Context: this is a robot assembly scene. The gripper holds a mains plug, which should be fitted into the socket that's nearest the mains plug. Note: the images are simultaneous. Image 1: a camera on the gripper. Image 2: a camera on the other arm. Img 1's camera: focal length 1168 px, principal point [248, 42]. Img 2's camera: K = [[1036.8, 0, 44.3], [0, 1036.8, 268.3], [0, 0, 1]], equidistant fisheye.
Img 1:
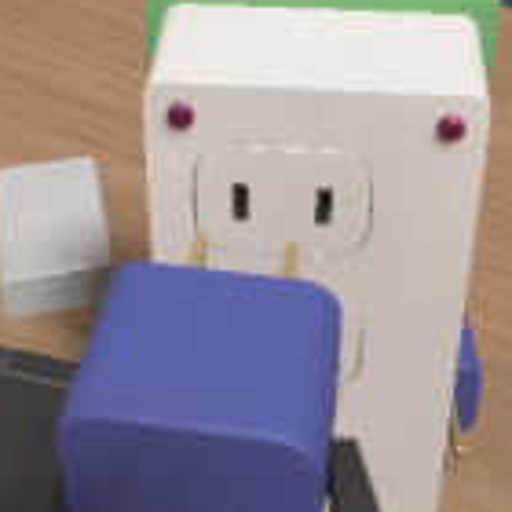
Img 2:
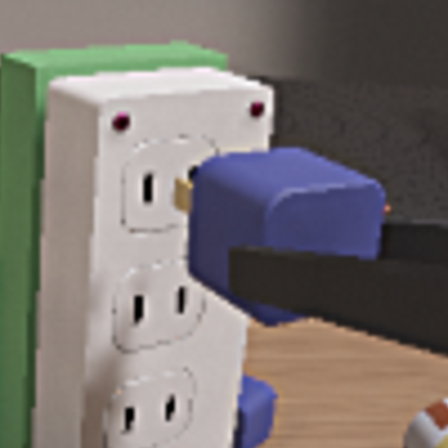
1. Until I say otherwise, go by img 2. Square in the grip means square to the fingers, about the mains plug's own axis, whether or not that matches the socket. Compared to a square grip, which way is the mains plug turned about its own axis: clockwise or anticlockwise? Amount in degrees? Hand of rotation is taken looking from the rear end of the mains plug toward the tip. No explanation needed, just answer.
0 deg

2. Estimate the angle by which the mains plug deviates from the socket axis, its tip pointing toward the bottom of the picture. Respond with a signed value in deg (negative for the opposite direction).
-2

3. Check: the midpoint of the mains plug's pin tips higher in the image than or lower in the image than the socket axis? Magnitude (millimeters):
Higher, 2.1 mm

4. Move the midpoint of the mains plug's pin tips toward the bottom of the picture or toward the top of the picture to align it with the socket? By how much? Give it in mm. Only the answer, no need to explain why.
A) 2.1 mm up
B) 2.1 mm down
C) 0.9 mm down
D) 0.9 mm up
B

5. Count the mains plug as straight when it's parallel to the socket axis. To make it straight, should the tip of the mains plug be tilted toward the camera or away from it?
The tip should be tilted 4° toward the camera.

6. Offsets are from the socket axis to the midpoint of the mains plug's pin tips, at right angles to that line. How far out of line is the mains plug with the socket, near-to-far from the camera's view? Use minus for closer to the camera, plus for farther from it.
-5.6 mm

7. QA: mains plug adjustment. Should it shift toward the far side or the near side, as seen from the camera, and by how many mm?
Far side, 5.6 mm
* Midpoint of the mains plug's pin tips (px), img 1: [246, 252]
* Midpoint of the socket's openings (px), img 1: [282, 204]
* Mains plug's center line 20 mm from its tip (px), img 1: [221, 360]
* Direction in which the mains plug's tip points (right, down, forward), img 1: [0.16, -0.53, 0.83]
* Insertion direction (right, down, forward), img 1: [0.08, -0.54, 0.84]
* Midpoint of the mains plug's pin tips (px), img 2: [200, 188]
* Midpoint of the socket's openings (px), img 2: [170, 184]
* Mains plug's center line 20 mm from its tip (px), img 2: [255, 217]
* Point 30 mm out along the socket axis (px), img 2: [256, 225]
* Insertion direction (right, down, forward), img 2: [-0.50, -0.34, 0.79]
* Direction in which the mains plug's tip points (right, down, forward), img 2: [-0.43, -0.35, 0.83]
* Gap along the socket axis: 15.7 mm
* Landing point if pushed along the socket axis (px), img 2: [157, 168]
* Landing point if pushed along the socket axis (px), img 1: [255, 180]
